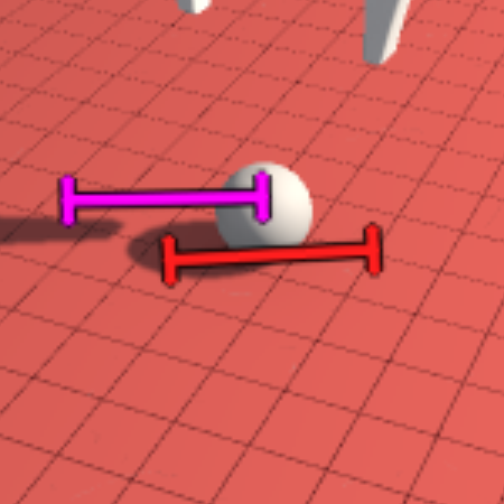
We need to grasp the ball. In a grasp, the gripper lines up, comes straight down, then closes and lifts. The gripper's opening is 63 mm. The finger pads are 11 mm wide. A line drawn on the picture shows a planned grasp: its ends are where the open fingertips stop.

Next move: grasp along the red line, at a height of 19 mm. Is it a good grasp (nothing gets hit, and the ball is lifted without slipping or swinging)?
No.
